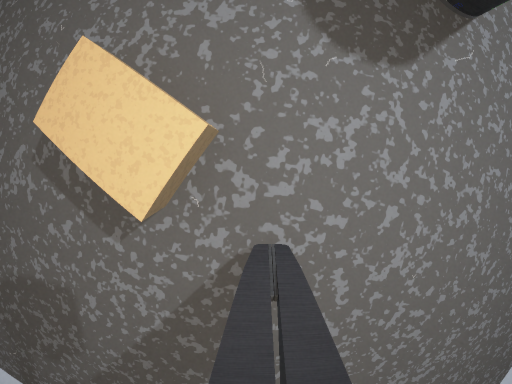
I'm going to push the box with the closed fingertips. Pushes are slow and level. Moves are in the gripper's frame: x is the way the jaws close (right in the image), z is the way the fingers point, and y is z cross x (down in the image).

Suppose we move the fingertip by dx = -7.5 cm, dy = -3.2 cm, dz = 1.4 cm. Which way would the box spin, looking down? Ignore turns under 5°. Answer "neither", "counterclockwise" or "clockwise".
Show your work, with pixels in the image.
The push goes from [271, 246] to [129, 176].
In the image, it goes mostly left.
The center of mass is at [121, 123]. Projected to the push's height, it's at [130, 125].
The push's line passes below the center of mass.
Pushing left, below the center of mass, turns it clockwise.
Answer: clockwise
